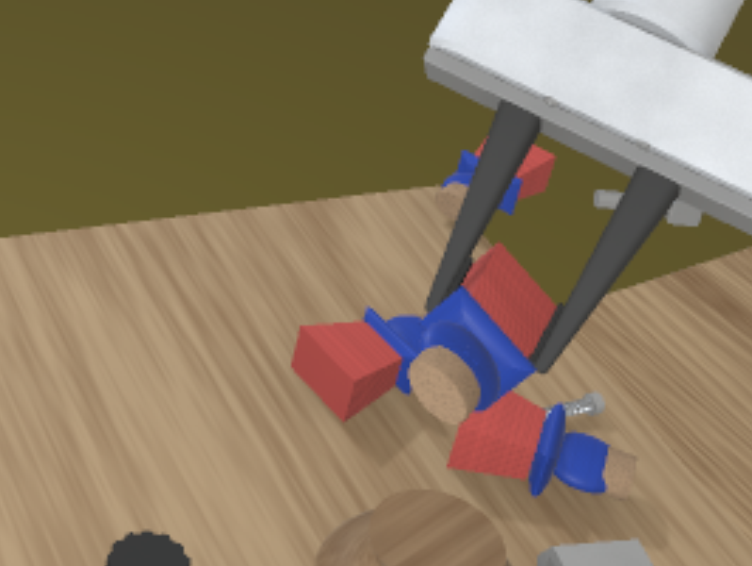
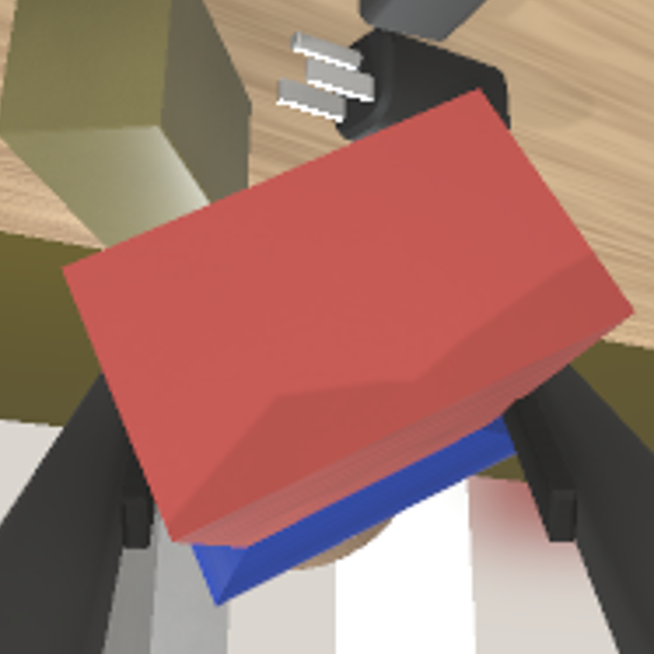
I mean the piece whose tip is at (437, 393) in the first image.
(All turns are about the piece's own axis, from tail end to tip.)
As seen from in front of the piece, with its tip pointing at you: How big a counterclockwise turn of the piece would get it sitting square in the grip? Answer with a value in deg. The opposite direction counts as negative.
24.6

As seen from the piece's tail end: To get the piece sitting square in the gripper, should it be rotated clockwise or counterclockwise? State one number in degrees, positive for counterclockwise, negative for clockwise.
-24.6

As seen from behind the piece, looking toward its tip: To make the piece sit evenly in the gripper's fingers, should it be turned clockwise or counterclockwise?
clockwise
